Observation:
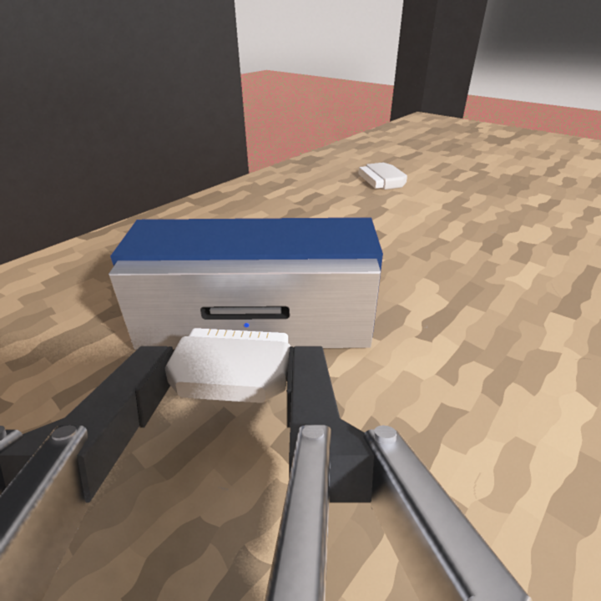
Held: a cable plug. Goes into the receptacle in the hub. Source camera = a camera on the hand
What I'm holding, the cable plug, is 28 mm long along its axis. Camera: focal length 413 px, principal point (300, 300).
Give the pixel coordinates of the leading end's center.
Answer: (240, 337)

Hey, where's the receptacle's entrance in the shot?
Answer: (245, 313)

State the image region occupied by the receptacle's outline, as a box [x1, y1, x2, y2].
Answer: [199, 305, 290, 319]

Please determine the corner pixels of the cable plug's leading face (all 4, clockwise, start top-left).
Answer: (191, 327), (287, 332), (288, 347), (193, 341)

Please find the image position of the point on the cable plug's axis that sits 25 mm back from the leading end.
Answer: (223, 385)

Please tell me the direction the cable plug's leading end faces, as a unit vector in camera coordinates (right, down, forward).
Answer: [0.09, -0.52, 0.85]

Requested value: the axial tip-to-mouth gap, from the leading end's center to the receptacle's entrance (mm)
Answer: 16.4 mm

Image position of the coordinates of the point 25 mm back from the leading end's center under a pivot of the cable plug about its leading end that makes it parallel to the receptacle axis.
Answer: (230, 390)

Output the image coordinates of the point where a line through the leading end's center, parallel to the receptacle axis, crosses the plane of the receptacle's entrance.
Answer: (244, 309)

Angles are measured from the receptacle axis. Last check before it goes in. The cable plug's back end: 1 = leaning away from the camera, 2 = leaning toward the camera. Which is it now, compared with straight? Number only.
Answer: 2

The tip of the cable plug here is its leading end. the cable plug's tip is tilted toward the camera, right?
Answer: no

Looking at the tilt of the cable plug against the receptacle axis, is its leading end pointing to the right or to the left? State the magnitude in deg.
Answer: right, 6 deg

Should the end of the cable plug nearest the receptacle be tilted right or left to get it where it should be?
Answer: left

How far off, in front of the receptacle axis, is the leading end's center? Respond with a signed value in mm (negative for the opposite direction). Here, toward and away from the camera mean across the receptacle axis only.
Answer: 1.6

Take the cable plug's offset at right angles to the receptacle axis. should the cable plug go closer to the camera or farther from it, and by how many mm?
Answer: farther from the camera, 1.6 mm
